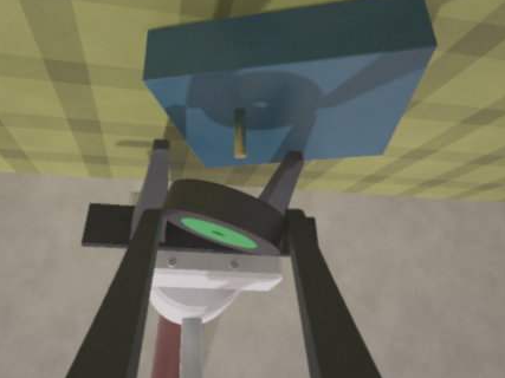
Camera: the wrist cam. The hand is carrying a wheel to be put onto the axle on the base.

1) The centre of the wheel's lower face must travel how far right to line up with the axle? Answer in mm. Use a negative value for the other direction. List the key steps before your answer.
Leading end at (228, 204), axle at (240, 156)
Gap along the axis ≈ 17.9 mm
Pushed straight on, it lands at (228, 155)
Its miss has a component of 12.3 px left
Scale that way ≈ 2.81 px/mm
Offset = 12.3 / 2.81 = 4.4 mm
Final answer: 4.4
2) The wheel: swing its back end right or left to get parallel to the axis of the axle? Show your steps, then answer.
Leading end at (228, 204)
10 mm back along its center line: (218, 232)
If it were straight, that would be at (228, 234)
The difference has a component of 9.8 px left
At about 3.08 px/mm, that's 9.8 / 3.08 = 3.2 mm
Its back end leans asin(3.2 / 10) = 19° that way, so its leading end points right
Final answer: right
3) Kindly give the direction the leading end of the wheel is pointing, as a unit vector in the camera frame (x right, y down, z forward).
[0.32, -0.87, 0.38]
